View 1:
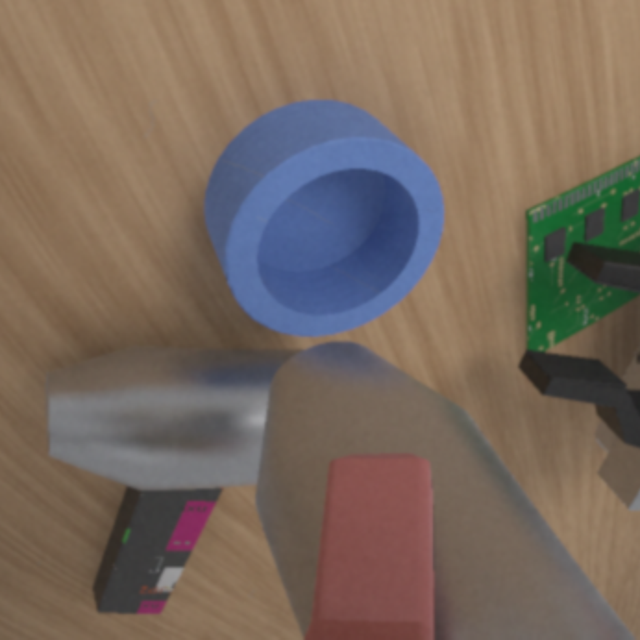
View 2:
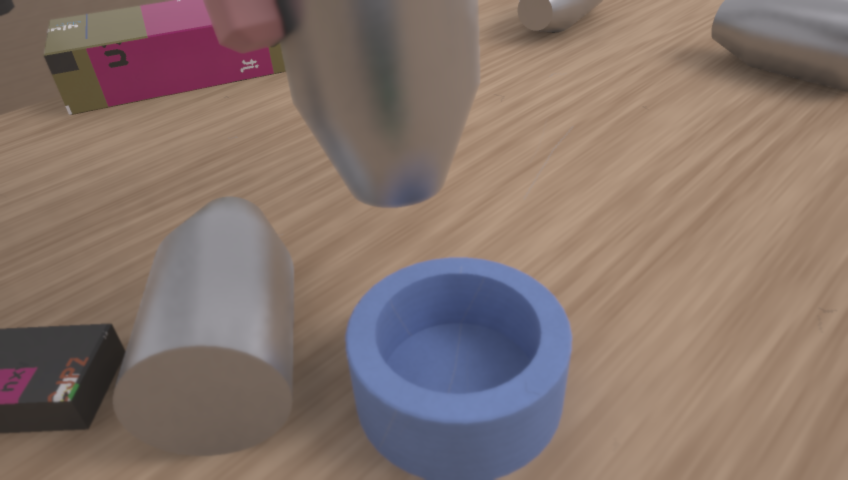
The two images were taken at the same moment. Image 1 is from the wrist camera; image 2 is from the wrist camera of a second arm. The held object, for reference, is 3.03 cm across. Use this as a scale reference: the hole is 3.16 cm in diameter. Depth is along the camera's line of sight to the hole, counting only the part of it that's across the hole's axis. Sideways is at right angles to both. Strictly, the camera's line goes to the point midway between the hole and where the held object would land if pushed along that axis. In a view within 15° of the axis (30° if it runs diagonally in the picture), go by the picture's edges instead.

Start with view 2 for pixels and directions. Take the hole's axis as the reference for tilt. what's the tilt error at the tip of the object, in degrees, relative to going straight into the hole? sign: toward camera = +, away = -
+3°
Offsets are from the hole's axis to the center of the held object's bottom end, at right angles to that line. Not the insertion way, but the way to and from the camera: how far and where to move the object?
10.4 mm closer to the camera
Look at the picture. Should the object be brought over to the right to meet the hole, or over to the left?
right
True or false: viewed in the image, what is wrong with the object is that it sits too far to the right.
False
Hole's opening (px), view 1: (341, 246)
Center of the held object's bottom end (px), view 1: (325, 383)
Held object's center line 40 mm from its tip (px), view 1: (446, 617)
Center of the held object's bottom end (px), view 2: (397, 182)
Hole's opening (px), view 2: (457, 327)
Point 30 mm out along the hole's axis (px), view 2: (455, 195)
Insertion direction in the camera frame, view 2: [0.04, 0.79, 0.61]
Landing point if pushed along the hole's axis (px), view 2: (406, 293)
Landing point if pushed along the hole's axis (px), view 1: (271, 281)
